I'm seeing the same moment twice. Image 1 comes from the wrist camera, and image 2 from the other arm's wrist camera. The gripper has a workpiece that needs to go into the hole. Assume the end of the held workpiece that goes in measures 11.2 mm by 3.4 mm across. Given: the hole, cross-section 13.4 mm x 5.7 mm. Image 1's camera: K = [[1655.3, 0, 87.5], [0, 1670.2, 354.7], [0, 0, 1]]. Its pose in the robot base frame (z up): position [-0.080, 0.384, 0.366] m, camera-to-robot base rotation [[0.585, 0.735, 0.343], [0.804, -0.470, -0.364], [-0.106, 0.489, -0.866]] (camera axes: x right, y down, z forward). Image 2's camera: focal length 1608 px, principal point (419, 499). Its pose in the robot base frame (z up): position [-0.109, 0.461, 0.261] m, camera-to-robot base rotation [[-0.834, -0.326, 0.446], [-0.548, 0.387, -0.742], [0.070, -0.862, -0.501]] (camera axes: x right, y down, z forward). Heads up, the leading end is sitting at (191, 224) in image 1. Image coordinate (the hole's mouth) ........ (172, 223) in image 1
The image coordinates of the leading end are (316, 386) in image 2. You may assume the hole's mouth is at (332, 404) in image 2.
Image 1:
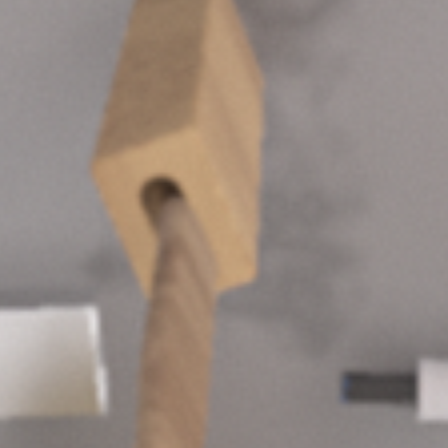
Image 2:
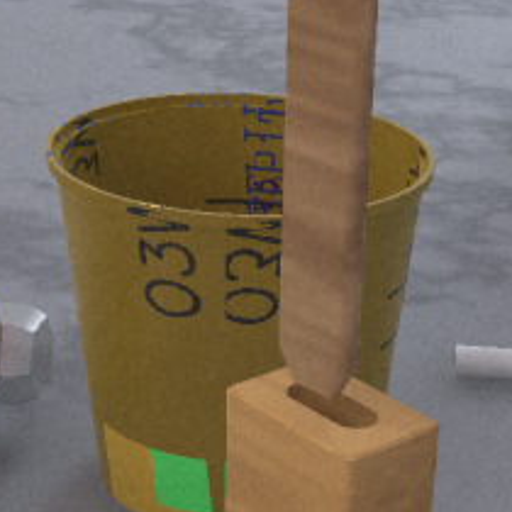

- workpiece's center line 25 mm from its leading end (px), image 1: (181, 316)
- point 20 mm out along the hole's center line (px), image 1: (162, 296)
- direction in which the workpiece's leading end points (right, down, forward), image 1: [0.10, -0.47, 0.88]
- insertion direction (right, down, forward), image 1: [0.11, -0.49, 0.87]
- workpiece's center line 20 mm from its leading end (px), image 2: (323, 221)
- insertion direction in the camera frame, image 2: [-0.07, 0.86, 0.50]
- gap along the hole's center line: 3 mm
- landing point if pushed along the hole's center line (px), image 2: (315, 412)
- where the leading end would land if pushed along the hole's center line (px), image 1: (193, 213)
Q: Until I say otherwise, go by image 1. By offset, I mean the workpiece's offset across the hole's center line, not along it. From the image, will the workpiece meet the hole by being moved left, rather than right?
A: Yes
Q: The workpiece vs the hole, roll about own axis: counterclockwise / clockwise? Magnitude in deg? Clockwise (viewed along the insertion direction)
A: 4° counterclockwise
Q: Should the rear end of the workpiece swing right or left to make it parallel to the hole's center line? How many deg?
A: 0°
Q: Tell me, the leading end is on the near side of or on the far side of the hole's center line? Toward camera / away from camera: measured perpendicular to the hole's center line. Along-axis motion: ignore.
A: near side
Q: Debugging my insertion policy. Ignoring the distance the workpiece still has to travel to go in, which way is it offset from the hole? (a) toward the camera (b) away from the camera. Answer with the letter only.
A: a
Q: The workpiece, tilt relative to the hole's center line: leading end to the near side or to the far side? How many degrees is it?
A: 1° to the far side
